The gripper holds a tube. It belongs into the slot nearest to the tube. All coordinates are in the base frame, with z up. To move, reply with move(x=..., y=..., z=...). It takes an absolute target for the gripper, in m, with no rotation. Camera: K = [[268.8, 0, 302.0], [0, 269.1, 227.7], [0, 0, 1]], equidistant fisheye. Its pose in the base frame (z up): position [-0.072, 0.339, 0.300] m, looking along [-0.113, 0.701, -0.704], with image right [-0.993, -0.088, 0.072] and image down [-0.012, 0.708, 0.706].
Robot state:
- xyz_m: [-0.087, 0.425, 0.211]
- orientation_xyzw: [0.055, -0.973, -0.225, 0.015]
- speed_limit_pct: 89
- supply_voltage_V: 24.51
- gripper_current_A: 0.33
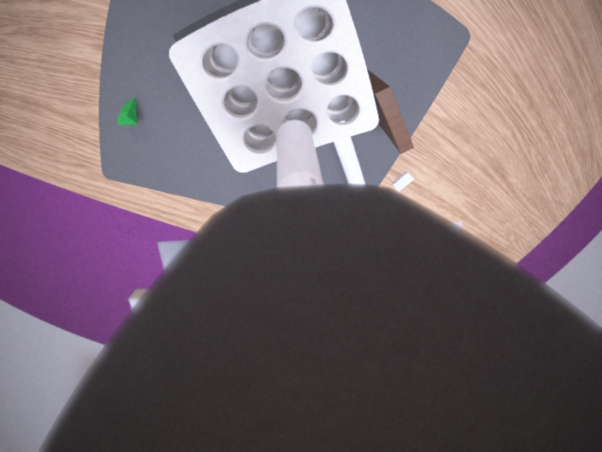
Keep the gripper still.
move(x=-0.087, y=0.425, z=0.211)
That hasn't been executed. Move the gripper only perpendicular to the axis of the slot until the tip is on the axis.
move(x=-0.093, y=0.424, z=0.211)
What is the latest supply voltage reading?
24.51 V
